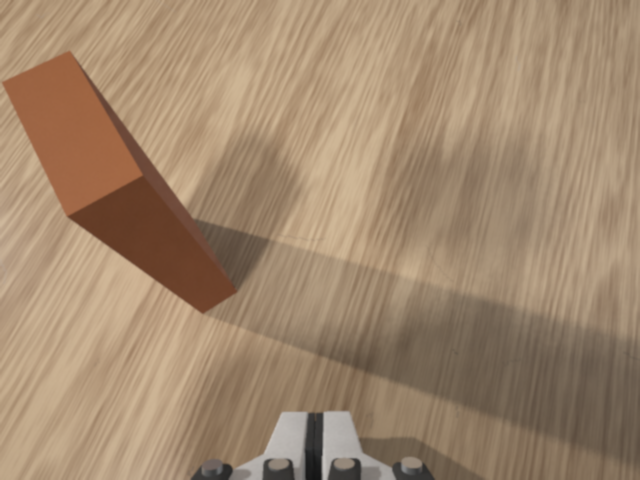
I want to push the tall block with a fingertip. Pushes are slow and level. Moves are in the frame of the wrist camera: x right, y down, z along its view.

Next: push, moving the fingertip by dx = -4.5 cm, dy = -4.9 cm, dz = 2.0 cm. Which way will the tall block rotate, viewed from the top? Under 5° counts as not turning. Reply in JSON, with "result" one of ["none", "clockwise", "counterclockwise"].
{"result": "clockwise"}

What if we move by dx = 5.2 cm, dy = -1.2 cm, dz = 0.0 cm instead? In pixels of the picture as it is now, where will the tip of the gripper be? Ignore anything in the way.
(484, 409)

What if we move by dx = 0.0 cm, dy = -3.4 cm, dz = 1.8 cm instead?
(316, 325)
